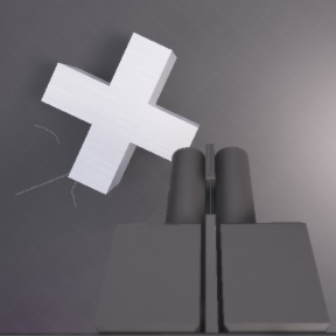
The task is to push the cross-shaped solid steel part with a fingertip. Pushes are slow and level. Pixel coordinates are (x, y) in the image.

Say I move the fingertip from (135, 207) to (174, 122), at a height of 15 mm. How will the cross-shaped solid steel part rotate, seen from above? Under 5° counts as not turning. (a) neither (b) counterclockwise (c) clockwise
b
